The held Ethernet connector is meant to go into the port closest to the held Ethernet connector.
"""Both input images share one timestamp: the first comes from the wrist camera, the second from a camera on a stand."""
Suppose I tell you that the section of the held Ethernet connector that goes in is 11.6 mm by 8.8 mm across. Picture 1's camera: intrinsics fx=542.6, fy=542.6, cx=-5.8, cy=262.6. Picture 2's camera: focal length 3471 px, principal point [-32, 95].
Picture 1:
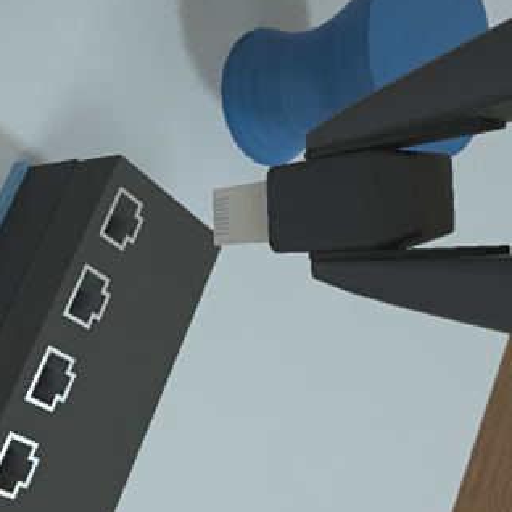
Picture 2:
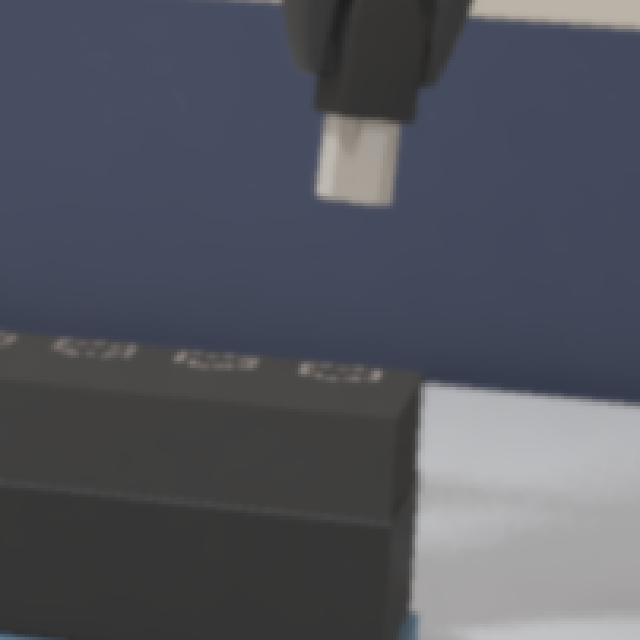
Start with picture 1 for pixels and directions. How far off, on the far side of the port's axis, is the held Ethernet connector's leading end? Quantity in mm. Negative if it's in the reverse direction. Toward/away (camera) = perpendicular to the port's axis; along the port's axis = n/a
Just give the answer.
0

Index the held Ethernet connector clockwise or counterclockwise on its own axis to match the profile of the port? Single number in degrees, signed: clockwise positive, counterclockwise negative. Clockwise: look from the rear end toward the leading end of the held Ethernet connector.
29.5

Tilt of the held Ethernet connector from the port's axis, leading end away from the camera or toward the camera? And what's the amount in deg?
Away, 2.8°
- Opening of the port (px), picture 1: [121, 218]
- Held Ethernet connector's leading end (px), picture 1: [223, 217]
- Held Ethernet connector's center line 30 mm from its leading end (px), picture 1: [375, 200]
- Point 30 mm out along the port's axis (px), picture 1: [217, 217]
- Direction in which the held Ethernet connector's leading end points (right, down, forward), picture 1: [-0.44, 0.02, 0.90]
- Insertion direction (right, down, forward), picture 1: [-0.48, -0.06, 0.87]
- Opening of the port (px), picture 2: [340, 372]
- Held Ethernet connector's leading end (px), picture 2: [352, 200]
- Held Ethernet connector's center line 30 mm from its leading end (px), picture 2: [373, 34]
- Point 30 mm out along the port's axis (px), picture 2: [351, 208]
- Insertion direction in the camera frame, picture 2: [-0.06, 0.99, 0.11]
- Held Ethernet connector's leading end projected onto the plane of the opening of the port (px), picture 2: [340, 372]
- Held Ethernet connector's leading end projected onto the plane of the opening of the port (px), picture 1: [121, 218]

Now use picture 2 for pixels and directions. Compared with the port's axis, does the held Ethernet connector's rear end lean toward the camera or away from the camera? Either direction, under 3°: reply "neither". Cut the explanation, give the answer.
Away

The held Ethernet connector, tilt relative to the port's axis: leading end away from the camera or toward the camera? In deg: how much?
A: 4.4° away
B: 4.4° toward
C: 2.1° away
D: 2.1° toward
B
